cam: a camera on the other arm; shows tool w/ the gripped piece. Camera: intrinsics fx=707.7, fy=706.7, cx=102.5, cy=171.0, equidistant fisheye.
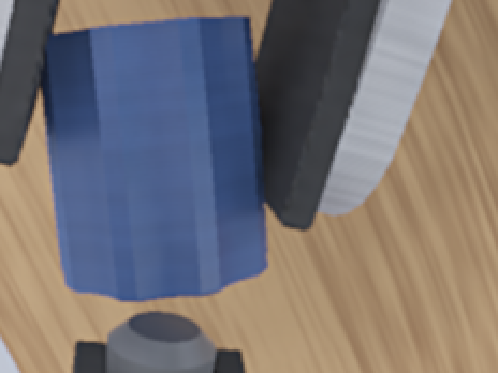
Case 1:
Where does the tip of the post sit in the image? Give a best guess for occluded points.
(164,326)
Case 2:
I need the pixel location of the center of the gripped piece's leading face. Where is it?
(165,267)
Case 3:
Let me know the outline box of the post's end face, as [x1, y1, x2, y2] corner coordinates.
[127, 311, 200, 342]
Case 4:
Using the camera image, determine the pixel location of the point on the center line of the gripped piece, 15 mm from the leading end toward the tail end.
(148,78)
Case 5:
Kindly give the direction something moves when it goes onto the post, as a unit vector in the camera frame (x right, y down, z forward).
[-0.10, 0.97, 0.22]
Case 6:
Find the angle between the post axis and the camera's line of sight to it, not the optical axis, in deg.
65°
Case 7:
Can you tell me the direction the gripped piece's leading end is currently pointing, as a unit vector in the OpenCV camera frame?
[0.10, 0.98, 0.15]
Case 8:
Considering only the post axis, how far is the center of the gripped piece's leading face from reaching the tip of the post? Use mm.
4.1 mm
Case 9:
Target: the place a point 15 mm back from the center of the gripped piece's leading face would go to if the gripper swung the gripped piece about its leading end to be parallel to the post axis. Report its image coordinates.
(189,79)
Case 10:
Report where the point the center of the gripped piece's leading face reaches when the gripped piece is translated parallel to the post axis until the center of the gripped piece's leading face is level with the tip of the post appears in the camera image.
(159,314)
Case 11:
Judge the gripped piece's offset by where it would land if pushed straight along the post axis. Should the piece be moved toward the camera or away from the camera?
toward the camera
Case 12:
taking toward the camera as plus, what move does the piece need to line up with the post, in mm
+2.2 mm
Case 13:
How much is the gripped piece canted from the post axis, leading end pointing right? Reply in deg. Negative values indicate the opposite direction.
12
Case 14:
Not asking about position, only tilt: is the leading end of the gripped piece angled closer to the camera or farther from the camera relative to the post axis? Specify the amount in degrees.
Closer, 3°
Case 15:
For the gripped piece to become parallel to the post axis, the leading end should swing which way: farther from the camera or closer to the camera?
Farther
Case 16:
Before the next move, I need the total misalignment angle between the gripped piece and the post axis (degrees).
12°
